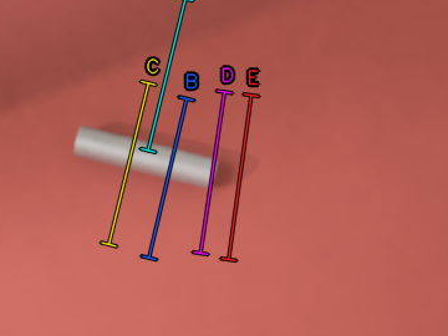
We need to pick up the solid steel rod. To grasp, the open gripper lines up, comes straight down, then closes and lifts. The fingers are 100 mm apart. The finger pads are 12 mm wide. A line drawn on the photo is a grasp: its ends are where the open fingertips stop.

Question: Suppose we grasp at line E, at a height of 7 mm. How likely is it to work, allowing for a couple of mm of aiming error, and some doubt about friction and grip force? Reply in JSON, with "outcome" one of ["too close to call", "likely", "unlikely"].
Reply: {"outcome": "unlikely"}
